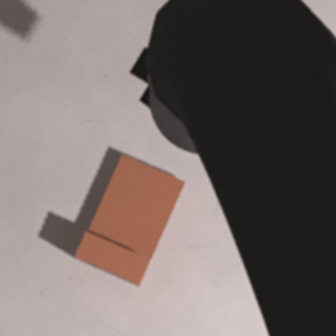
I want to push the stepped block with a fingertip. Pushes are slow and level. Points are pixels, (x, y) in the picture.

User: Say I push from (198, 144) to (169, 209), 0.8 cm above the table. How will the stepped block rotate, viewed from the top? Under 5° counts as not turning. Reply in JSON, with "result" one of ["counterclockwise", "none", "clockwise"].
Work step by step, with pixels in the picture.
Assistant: In the picture, it goes mostly down.
The center of mass is at (126, 230).
The push's line passes right of the center of mass.
Pushing down, right of the center of mass, turns it clockwise.
Answer: {"result": "clockwise"}
